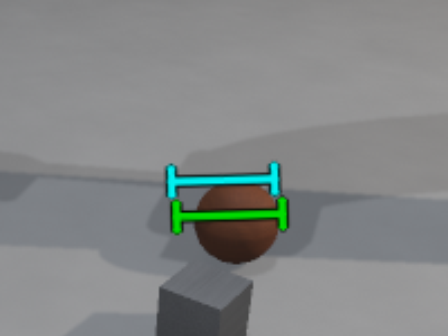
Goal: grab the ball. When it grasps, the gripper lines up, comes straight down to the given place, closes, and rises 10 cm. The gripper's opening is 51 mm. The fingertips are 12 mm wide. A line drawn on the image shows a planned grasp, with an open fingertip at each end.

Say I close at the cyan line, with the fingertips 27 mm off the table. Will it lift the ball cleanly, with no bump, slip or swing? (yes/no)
no
